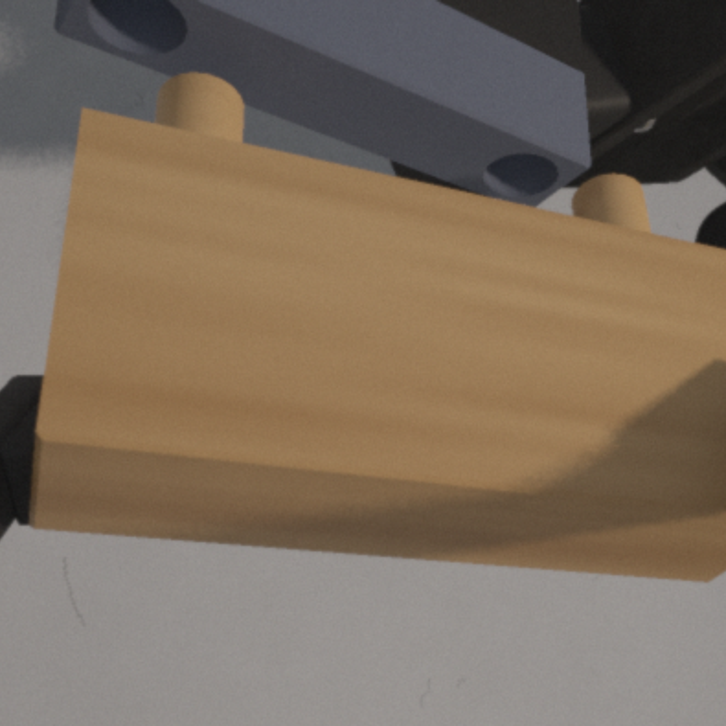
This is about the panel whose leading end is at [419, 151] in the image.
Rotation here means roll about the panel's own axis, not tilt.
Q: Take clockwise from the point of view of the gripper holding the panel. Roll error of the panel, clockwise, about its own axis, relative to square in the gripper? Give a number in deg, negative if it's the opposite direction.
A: 22.9

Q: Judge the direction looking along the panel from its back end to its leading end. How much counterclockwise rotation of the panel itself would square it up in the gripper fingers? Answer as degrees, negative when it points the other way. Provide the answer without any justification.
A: 22.9

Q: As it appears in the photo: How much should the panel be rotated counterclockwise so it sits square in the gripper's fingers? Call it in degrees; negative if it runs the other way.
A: 22.9

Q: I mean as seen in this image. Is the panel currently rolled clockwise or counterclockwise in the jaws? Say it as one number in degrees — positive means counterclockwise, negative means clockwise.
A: -22.9
